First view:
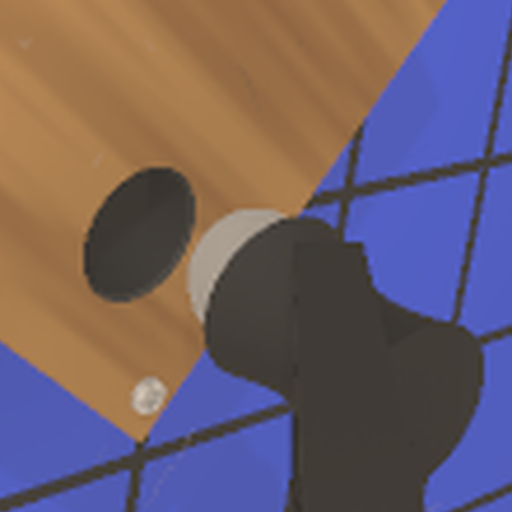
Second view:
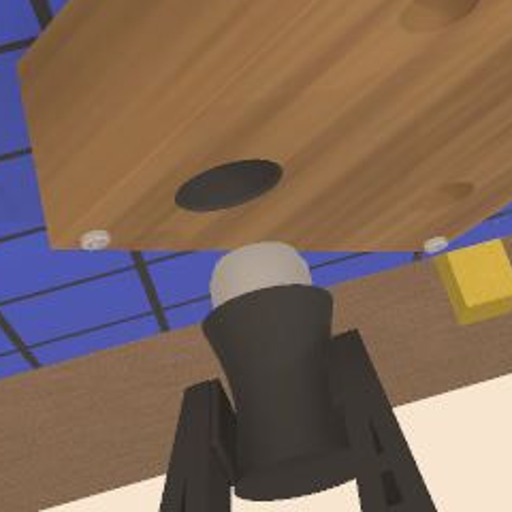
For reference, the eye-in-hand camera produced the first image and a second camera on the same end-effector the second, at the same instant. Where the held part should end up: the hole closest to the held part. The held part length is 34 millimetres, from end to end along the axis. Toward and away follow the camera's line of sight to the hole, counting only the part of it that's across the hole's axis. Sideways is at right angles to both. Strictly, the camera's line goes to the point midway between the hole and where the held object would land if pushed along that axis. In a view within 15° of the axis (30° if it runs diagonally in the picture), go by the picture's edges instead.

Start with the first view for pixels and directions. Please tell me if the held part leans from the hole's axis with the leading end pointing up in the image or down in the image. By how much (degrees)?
6° up

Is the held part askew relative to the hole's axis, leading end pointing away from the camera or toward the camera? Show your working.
If it were straight, the held part would be seen about 51° from end-on
It's seen about 48° from end-on
Its back end leans 51 - 48 = 3° toward the camera, so its leading end points away from the camera
Final answer: away

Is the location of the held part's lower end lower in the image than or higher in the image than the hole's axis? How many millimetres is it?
3.7 mm higher

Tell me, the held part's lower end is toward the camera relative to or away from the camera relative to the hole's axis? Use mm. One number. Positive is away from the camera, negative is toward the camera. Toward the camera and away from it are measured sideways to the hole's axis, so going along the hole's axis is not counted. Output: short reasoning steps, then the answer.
The first view: leading end at (232, 259), hole at (141, 234)
The second view: leading end at (255, 262), hole at (229, 186)
Let g be the gap along the axis, d the offset away from the first view's camera, and s the offset downward in the first view
s ≈ -3.7 mm
In the first view it looks 11.3 mm out along the axis: 0.74 g + 0.67 d + 0.01 s = 11.3
In the second view it looks 0.7 mm across the axis (right is positive): -0.58 d - 0.81 s = 0.7
Solving: g = 11.7 mm, d = 4.0 mm
Final answer: +4.0
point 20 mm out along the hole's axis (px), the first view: (244, 304)
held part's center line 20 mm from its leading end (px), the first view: (331, 343)
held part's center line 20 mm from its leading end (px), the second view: (283, 381)
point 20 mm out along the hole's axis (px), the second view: (262, 302)
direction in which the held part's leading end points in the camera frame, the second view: [-0.19, -0.76, 0.62]
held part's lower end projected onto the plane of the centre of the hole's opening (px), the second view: (236, 197)
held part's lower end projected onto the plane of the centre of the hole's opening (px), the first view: (173, 221)
